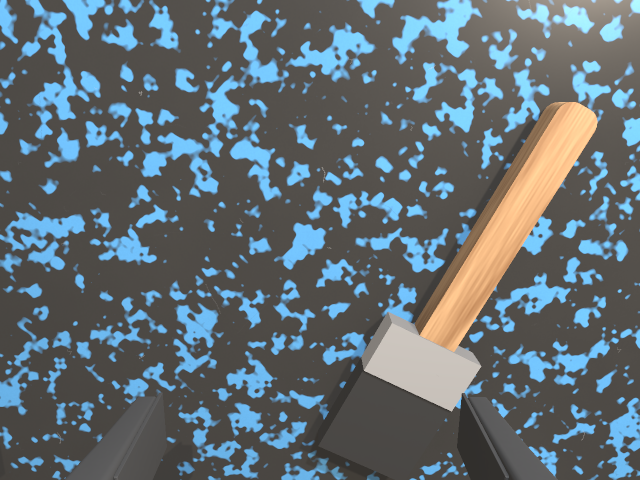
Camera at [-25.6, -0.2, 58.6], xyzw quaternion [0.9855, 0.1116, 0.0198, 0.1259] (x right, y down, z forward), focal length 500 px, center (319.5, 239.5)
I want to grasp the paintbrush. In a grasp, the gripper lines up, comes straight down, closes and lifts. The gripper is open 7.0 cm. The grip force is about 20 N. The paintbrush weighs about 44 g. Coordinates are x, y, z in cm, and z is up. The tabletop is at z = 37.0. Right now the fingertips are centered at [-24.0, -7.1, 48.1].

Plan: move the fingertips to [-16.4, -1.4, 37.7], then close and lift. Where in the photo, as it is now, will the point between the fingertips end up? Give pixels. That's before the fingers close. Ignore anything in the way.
[519, 188]

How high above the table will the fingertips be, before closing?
0.7 cm

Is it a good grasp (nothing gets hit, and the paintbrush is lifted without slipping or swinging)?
Yes
